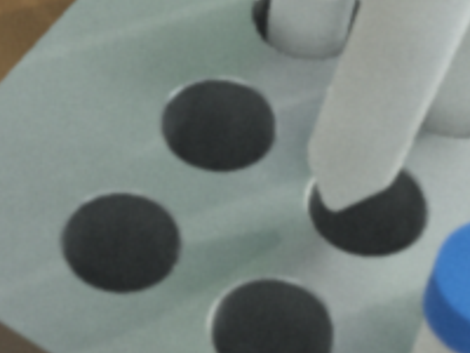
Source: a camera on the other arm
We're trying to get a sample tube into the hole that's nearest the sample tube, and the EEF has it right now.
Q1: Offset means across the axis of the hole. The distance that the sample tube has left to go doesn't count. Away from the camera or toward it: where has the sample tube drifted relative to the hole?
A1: Toward it

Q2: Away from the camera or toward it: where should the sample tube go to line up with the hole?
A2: Away from it

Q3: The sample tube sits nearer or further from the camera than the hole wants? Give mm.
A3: Nearer, 2.6 mm.

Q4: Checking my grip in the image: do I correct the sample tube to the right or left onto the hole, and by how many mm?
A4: Right, 3.3 mm

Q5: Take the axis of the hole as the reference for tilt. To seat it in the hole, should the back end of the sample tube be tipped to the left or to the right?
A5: left

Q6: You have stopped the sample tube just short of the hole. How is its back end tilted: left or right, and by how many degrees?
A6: Right, 5°
